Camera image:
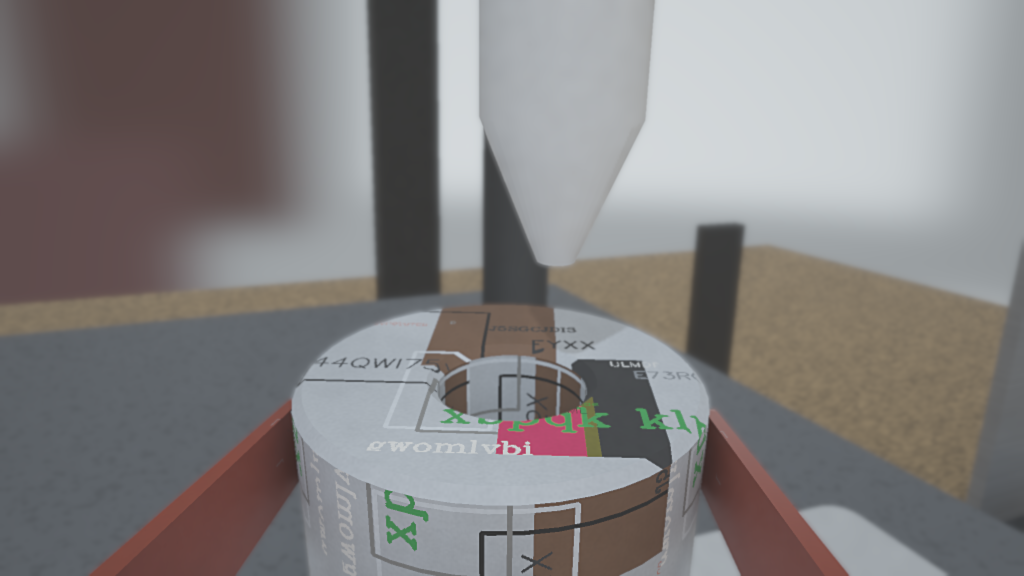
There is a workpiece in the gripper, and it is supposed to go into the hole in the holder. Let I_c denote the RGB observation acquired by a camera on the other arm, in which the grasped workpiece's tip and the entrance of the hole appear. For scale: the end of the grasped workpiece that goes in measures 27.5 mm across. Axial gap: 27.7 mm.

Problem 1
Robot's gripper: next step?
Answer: Shift the workpiece 7.9 mm left and 9.0 mm farther from the camera. Then guide it straight in.
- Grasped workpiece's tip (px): (555, 260)
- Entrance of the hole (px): (511, 377)
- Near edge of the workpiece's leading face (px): (556, 266)
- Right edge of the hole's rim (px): (586, 379)
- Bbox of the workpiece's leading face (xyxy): [536, 255, 575, 266]
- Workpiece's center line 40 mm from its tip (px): (565, 18)
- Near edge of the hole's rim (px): (508, 415)
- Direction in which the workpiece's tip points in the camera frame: [-0.02, 0.95, 0.33]
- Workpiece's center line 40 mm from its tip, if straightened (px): (563, 18)
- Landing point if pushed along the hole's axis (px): (551, 400)
